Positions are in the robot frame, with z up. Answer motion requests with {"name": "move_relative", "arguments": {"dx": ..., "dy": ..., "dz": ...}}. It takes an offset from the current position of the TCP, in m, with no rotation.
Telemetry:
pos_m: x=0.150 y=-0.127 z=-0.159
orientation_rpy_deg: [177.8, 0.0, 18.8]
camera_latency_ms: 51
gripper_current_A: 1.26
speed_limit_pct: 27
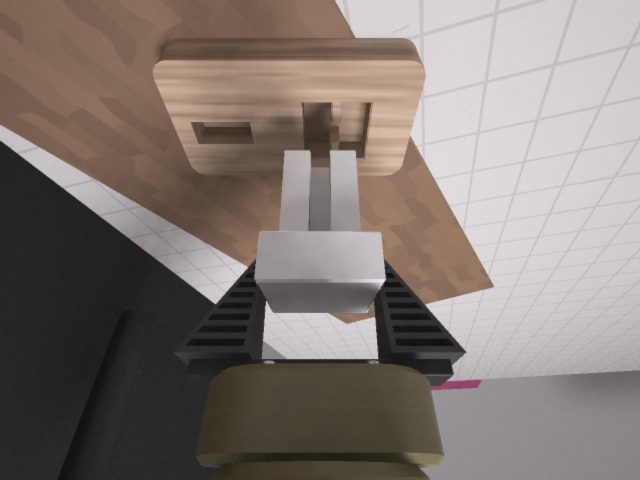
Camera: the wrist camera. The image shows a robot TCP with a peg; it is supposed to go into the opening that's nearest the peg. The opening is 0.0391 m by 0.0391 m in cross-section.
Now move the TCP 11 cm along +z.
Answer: {"name": "move_relative", "arguments": {"dx": 0.000, "dy": 0.000, "dz": 0.110}}

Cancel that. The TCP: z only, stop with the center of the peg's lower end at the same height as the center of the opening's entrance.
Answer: {"name": "move_relative", "arguments": {"dx": 0.000, "dy": 0.000, "dz": -0.036}}
